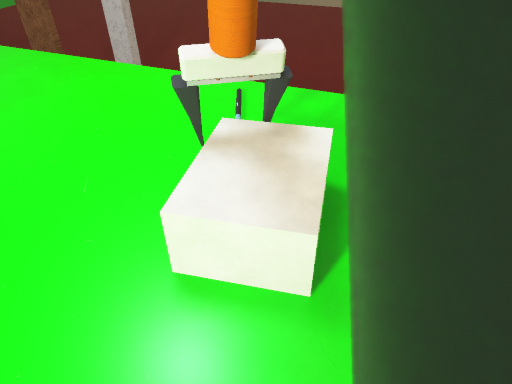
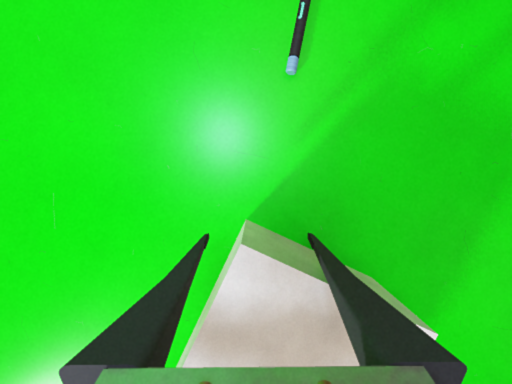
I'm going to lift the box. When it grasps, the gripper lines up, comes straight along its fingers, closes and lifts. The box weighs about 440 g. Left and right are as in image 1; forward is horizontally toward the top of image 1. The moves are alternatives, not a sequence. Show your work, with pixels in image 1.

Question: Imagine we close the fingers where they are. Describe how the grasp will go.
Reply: Open fingertips: (204, 145) and (261, 138)
Their height above the table: 4.3 cm
Way in: clear.
The fingers overlap it by 3.4 cm from their tips.
They meet a corner or a slope.
That's too steep for friction to hold.
Answer: It slips out as the fingers close.

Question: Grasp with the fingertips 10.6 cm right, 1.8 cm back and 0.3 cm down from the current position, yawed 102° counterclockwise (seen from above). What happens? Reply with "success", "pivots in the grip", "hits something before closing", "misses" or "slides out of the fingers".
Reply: Open fingertips: (304, 137) and (336, 166)
Their height above the table: 3.9 cm
Way in: clear.
The fingers overlap it by 2.5 cm from their tips.
They meet a corner or a slope.
That's too steep for friction to hold.
Answer: slides out of the fingers
